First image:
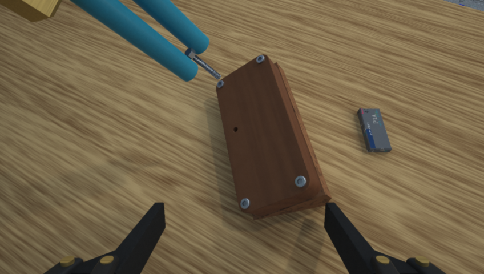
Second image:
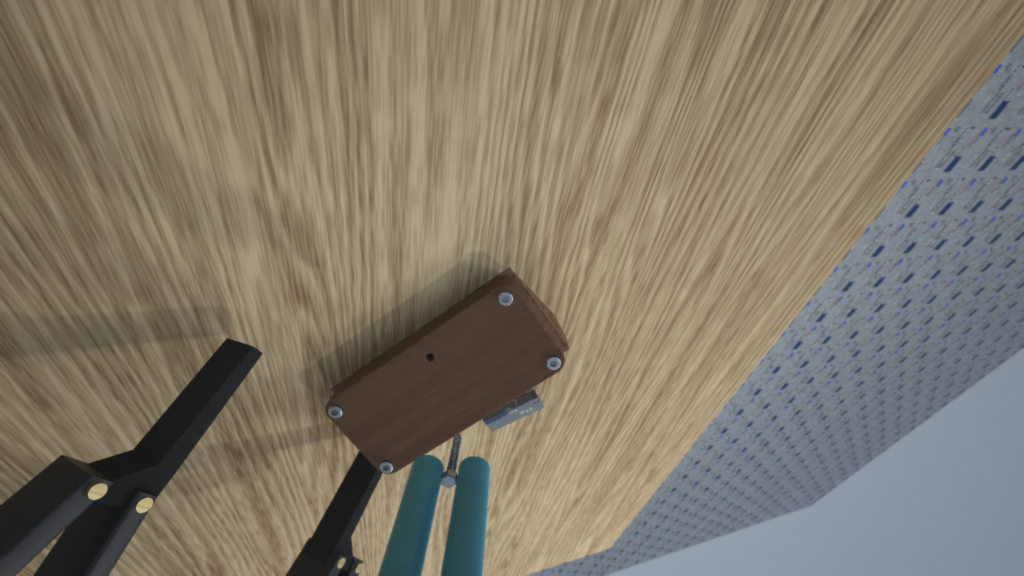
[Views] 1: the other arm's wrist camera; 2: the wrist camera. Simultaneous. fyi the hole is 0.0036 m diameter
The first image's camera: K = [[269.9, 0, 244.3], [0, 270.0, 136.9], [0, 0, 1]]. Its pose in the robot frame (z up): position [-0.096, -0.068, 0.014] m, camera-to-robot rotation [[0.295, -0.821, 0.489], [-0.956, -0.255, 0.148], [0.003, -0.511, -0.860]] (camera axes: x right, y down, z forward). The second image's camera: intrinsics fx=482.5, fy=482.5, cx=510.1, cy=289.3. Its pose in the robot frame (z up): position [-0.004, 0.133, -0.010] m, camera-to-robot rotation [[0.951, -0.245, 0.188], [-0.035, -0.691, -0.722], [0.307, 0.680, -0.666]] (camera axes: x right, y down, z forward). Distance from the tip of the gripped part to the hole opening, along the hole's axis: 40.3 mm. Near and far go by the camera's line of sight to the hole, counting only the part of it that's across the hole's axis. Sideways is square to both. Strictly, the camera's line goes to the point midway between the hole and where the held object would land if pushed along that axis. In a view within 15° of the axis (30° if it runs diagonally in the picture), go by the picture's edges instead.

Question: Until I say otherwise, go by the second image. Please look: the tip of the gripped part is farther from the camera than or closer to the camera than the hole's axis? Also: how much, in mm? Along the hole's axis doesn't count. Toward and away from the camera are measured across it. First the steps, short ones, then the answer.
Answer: The second image: leading end at (458, 437), hole at (430, 357)
The first image: leading end at (218, 77), hole at (235, 129)
Let g be the gap along the axis, d the offset away from the second image's camera, and s the offset to the right in the second image
s ≈ 18.6 mm
In the second image it looks 22.7 mm out along the axis: 0.46 g + 0.88 d - 0.09 s = 22.7
In the first image it looks 22.4 mm out along the axis: 0.66 g - 0.75 d + 0.02 s = 22.4
Solving: g = 40.7 mm, d = 6.4 mm
Answer: farther, 6.4 mm
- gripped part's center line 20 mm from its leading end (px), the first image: (193, 56)
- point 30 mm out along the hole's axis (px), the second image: (416, 393)
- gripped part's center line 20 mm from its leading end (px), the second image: (450, 474)
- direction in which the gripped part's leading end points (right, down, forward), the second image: [0.02, -0.29, 0.96]
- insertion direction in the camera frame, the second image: [0.01, -0.30, 0.95]
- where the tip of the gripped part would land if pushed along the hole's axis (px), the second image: (468, 381)
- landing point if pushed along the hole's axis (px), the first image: (256, 108)
